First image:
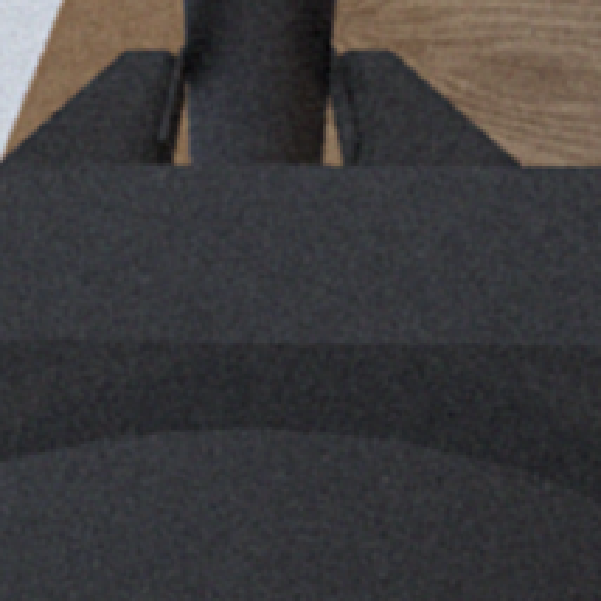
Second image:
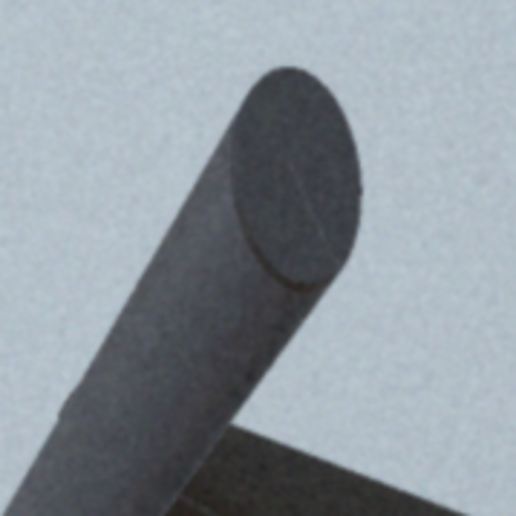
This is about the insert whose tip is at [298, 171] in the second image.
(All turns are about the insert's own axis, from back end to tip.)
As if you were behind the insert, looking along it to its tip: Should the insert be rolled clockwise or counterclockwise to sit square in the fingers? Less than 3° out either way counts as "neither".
Counterclockwise
